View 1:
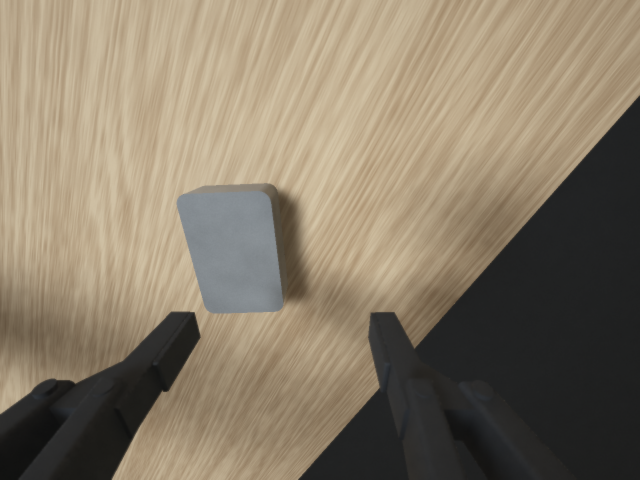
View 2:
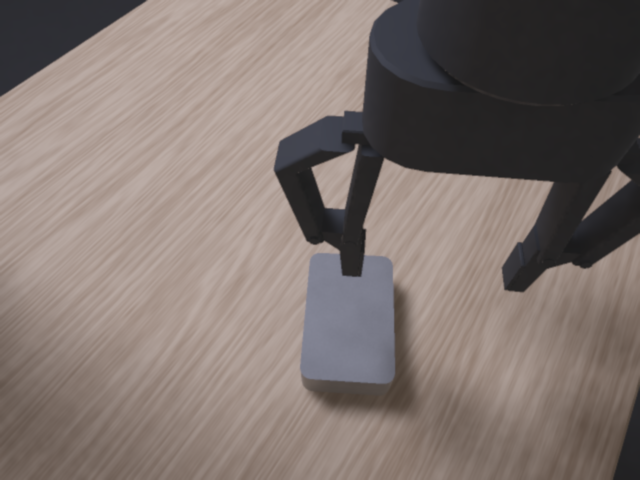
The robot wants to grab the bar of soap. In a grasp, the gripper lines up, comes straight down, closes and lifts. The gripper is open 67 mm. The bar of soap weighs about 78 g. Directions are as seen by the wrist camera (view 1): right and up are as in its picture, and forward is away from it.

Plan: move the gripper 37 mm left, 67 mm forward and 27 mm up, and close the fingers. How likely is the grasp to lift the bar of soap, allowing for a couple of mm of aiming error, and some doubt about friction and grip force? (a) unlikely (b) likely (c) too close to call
b
